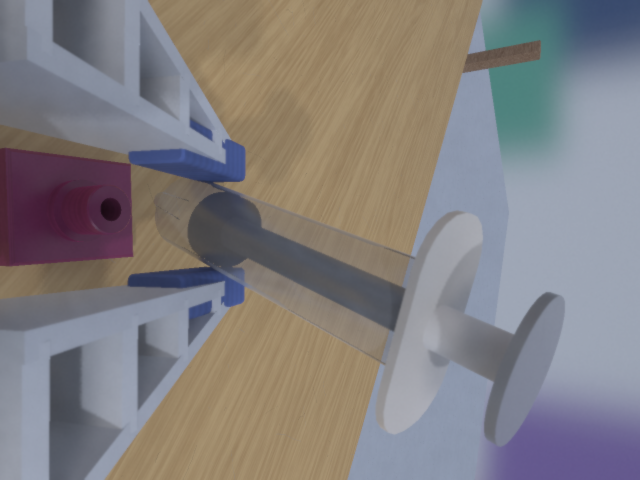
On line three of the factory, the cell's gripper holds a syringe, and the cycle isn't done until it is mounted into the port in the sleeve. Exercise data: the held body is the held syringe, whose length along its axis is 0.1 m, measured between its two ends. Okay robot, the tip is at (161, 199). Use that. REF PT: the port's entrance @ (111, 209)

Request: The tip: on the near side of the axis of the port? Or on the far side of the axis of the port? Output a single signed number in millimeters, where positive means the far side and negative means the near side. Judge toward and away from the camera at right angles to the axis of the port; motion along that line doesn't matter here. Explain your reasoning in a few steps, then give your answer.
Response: Tip at (161, 199), port at (111, 209)
Gap along the axis ≈ 10.4 mm
Pushed straight in, it lands at (135, 201)
Its miss has a component of 25.6 px to the far side
Scale that way ≈ 3.12 px/mm
Offset = 25.6 / 3.12 = 8.2 mm
Answer: +8.2
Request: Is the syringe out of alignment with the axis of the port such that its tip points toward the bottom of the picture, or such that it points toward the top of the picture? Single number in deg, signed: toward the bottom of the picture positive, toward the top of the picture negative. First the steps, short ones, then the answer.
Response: Tip at (161, 199)
50 mm back along its center line: (286, 257)
If it were straight, that would be at (320, 189)
The difference has a component of 63.1 px toward the bottom of the picture
At about 4.72 px/mm, that's 63.1 / 4.72 = 13.4 mm
Its tail end leans asin(13.4 / 50) = 16° that way, so its tip points toward the top of the picture
Answer: -16
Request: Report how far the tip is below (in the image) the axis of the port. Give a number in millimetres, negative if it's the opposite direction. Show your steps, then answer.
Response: Tip at (161, 199), port at (111, 209)
Gap along the axis ≈ 10.4 mm
Pushed straight in, it lands at (135, 201)
Its miss has a component of 6.7 px toward the top of the picture
Scale that way ≈ 3.64 px/mm
Offset = 6.7 / 3.64 = 1.8 mm
Answer: -1.8
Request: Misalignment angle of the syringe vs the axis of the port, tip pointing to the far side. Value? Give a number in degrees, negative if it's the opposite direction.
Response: +13
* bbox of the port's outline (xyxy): [100, 197, 121, 221]
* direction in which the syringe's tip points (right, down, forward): [-0.73, -0.29, 0.62]
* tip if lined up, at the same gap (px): (137, 208)
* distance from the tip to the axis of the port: 8.4 mm
